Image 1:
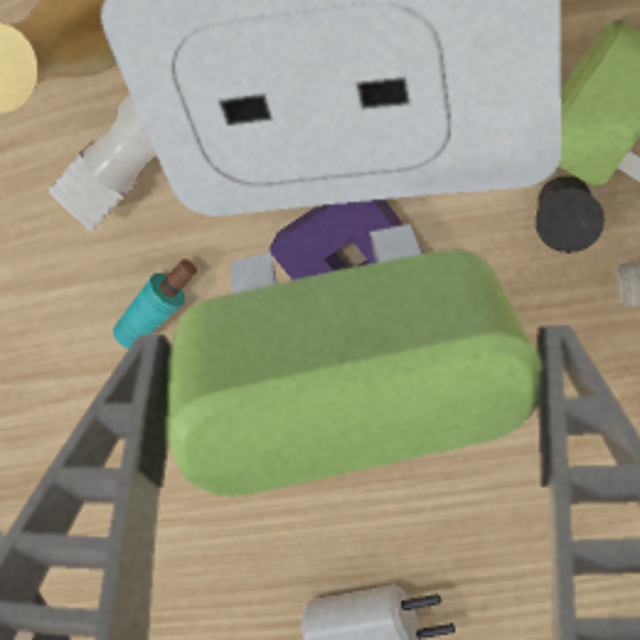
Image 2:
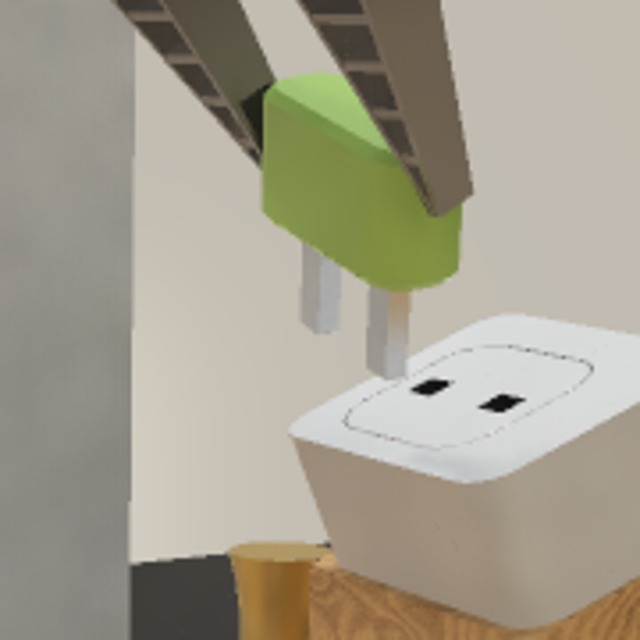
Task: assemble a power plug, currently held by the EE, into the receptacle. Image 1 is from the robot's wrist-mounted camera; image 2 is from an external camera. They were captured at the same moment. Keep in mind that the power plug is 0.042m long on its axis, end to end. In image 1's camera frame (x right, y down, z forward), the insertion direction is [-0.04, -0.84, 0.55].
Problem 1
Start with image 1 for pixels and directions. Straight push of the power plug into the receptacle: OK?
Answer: Not yet. Tilt the power plug's tail end 9 degrees left and 19 degrees away from the camera, pivoting on its leading end. Roll it 3 degrees counterclockwise, as seen from its tail end. Shift the power plug 4.7 mm left and 16.2 mm towards the camera. Then slide it straight in.

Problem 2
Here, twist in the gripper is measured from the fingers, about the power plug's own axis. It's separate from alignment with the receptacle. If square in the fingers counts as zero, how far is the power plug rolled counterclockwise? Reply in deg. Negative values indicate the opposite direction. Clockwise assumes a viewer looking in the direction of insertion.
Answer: +2
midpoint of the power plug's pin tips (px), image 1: (322, 251)
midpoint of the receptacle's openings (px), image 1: (313, 101)
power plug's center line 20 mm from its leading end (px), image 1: (337, 323)
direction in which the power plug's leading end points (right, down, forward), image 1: [-0.26, -0.62, 0.74]
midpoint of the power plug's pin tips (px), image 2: (351, 351)
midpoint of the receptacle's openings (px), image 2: (465, 395)
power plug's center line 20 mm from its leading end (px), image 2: (356, 239)
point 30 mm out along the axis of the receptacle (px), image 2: (410, 236)
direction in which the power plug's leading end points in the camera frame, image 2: [0.05, 0.89, 0.45]
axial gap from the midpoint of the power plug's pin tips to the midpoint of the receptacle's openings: 16.6 mm
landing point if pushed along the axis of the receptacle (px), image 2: (383, 438)
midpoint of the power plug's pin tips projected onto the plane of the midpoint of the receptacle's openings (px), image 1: (330, 179)
